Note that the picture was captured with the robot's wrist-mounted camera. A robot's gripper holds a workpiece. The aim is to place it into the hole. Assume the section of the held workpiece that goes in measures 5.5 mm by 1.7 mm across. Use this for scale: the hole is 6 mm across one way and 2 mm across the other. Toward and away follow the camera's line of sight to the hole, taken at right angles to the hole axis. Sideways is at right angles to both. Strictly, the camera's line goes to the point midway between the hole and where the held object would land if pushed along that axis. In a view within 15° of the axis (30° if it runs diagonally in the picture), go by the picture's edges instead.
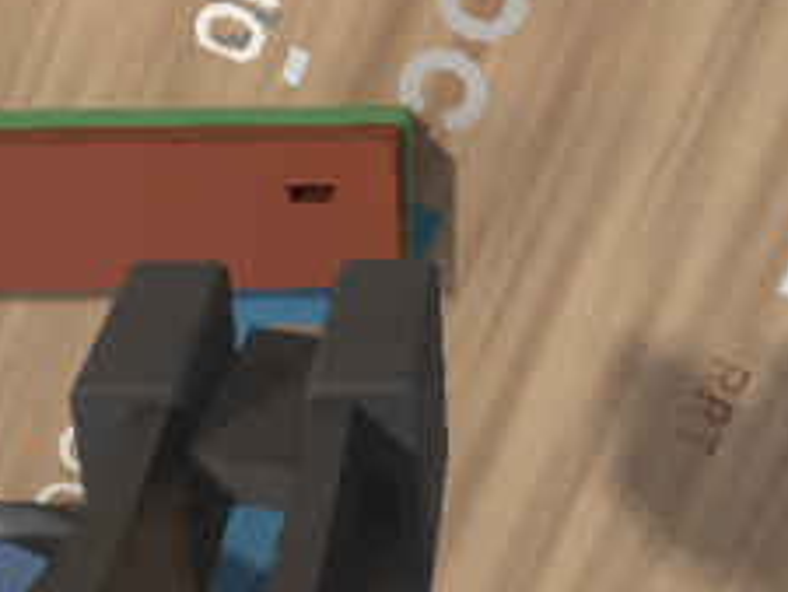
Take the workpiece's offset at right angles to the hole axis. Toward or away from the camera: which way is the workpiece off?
Toward the camera
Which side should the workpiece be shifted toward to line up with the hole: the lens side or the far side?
the far side
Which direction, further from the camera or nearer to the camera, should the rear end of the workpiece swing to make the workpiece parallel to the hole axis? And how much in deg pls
4° further
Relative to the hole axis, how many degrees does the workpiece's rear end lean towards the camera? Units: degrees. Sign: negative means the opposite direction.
4
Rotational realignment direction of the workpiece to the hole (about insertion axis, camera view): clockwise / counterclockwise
counterclockwise
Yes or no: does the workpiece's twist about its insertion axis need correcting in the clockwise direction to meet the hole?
No
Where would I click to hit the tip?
[306, 330]
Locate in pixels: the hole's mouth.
[311, 194]
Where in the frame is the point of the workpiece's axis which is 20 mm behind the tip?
[272, 412]
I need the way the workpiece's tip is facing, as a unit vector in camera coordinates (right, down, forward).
[0.01, -0.25, 0.97]
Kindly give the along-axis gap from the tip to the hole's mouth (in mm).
52.6
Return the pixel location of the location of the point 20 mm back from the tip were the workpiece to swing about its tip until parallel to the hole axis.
[269, 427]
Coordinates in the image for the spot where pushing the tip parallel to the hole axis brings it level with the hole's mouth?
[370, 158]
